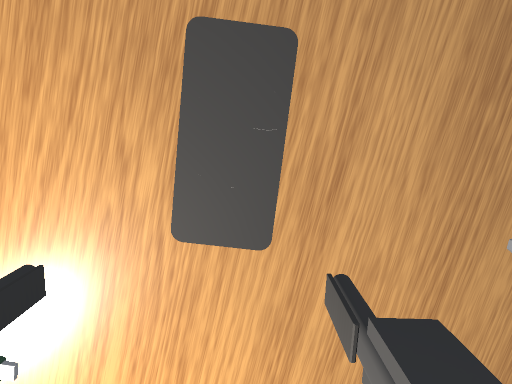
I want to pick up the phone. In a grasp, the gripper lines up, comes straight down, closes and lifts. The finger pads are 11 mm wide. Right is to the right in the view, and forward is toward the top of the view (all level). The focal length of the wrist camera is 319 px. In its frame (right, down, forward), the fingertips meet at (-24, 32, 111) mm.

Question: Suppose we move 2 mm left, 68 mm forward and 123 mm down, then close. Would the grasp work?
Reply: No

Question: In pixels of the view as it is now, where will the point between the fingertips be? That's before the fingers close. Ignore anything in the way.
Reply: (216, 109)

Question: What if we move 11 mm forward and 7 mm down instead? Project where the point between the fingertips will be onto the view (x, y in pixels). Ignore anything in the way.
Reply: (190, 245)

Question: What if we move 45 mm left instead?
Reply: (56, 284)

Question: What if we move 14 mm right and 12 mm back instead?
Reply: (226, 316)

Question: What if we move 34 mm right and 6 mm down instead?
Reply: (283, 276)

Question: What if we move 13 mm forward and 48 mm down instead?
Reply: (205, 214)

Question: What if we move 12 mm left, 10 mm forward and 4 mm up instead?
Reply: (146, 262)

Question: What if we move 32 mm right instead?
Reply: (279, 283)

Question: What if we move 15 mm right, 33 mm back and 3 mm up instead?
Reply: (231, 372)
